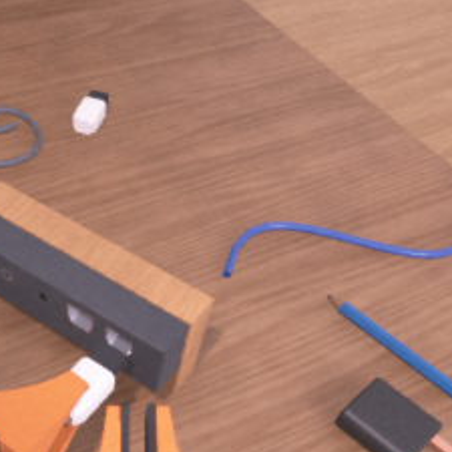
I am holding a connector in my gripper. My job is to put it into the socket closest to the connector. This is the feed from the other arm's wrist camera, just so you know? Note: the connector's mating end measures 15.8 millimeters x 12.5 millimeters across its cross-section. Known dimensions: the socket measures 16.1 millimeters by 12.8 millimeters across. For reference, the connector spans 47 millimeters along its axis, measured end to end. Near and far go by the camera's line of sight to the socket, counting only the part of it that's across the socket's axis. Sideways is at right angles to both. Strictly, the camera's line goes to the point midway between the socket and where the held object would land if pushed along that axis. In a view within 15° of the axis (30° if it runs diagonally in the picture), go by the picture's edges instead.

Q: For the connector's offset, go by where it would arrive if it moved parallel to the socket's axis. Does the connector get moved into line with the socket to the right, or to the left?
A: left

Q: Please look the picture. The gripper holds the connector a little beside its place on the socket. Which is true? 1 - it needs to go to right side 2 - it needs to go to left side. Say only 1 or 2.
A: 2
